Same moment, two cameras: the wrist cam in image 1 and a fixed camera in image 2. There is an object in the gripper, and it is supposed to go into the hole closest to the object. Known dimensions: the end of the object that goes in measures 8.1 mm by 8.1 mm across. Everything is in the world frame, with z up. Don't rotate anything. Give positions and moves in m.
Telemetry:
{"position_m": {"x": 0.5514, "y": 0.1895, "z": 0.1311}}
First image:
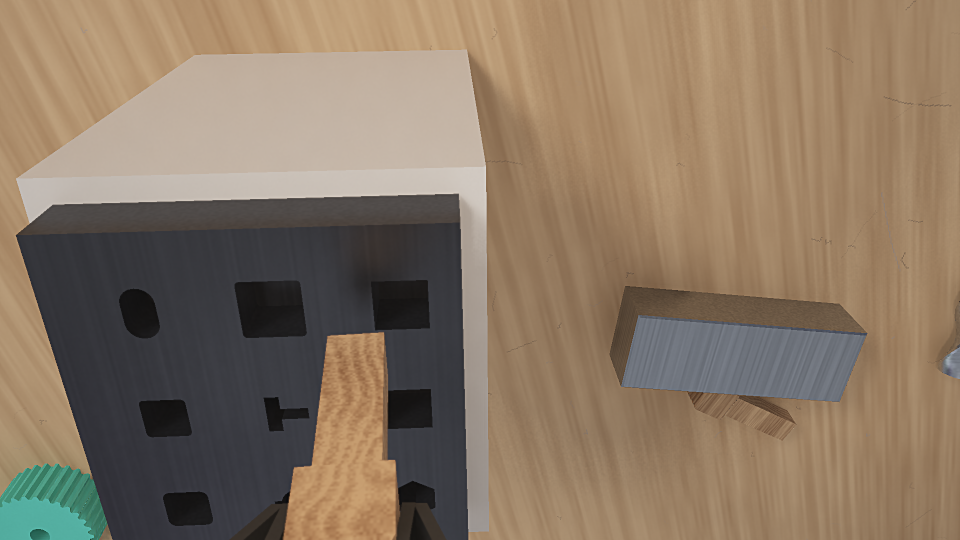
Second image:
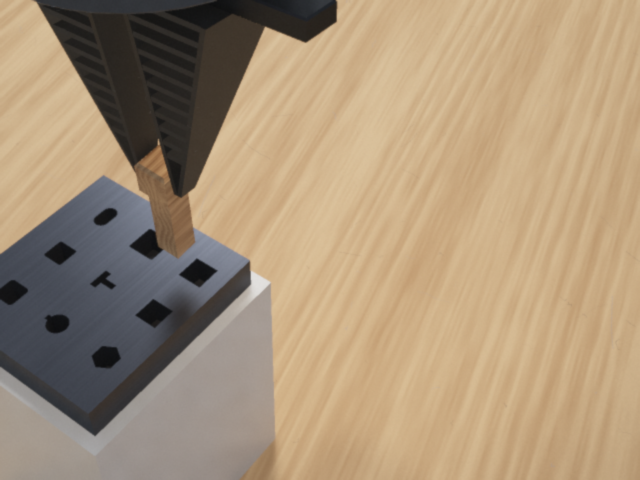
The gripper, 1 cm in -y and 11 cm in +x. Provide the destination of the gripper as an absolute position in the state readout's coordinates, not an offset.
{"x": 0.6614, "y": 0.1795, "z": 0.1311}
